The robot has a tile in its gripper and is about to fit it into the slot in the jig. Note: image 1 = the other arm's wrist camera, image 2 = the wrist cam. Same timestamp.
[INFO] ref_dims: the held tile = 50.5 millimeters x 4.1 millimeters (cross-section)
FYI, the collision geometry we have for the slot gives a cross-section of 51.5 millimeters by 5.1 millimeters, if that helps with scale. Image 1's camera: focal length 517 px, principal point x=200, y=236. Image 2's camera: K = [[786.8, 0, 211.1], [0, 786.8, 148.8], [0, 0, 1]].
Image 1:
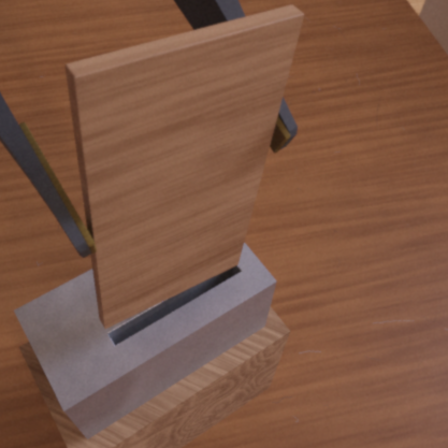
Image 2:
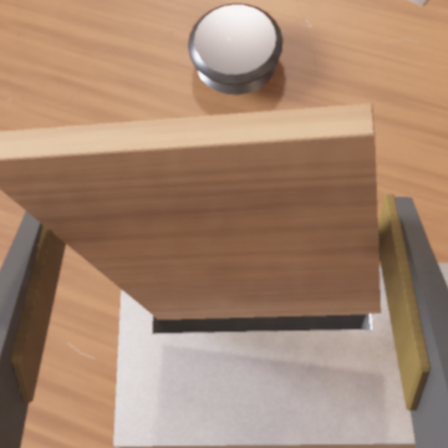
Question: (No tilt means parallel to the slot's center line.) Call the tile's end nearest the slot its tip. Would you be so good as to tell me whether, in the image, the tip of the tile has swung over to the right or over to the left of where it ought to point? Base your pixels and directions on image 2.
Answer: It has swung 7° over to the right.
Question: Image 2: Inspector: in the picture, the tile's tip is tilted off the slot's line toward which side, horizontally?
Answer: Right
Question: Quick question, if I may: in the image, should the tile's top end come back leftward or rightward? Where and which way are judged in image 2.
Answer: It should come back 7° rightward.
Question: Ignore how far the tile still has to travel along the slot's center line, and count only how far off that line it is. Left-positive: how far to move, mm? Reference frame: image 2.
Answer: 1.7 mm
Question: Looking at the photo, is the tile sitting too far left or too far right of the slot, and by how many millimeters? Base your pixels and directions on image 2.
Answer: Too far right, 1.7 mm
